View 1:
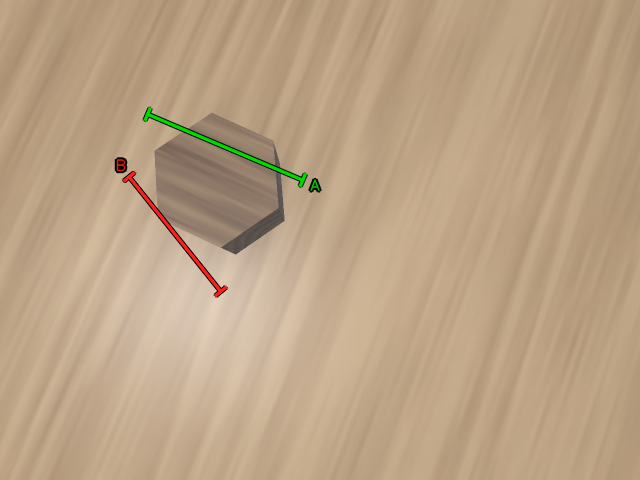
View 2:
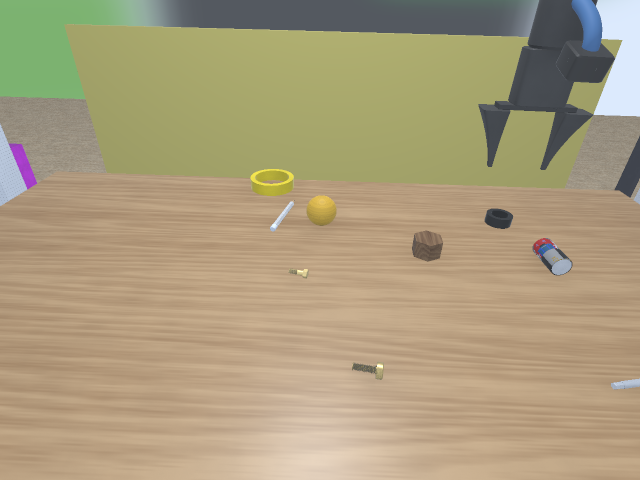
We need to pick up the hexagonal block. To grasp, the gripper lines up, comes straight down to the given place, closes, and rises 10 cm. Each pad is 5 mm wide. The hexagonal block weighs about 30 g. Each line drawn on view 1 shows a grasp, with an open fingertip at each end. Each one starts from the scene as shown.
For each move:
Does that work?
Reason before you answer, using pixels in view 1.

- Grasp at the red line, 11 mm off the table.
Open fingertips: (129, 176) and (220, 291)
Way in: clear.
The fingers overlap it by 20 mm from their tips.
They only catch its edge, so the first finger pushes it aside.
Answer: No.

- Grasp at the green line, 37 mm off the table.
Open fingertips: (147, 114) and (302, 180)
Way in: clear.
Between the pads: nothing. They close 6 mm short of it.
Answer: No.
